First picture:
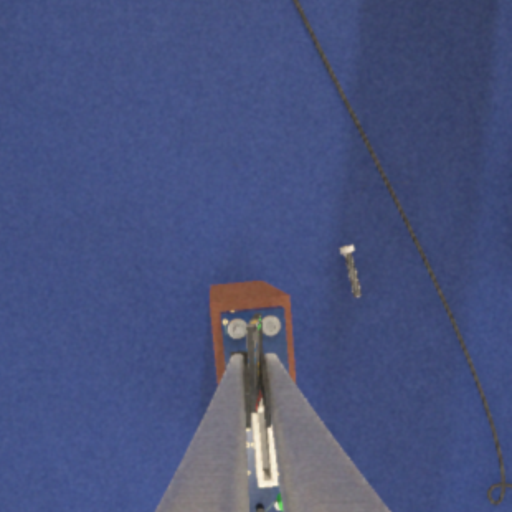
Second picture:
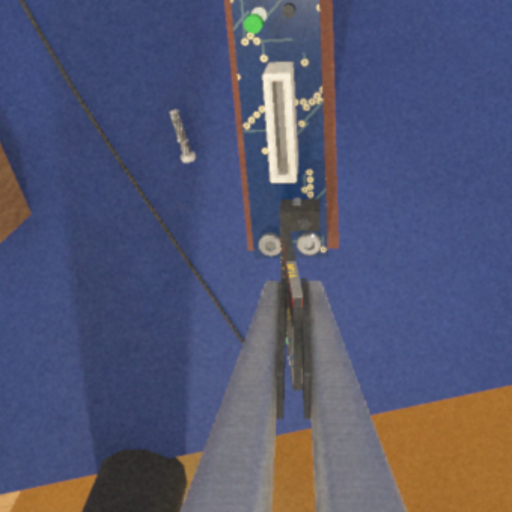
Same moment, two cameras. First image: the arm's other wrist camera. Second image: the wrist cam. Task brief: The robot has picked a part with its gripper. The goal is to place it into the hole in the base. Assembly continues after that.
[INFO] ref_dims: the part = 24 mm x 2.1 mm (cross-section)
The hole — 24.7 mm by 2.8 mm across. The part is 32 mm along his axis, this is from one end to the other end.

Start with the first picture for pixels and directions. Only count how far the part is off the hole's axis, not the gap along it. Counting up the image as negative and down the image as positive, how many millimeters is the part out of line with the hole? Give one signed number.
-34.5 mm
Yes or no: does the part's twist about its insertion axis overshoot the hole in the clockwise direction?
Yes
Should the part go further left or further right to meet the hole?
right
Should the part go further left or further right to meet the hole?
right
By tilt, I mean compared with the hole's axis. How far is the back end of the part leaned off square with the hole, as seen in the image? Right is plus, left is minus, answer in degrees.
-8°
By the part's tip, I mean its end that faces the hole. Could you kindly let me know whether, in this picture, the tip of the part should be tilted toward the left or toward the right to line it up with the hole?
The tip should be tilted toward the left.
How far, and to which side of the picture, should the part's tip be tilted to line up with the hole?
8° to the left
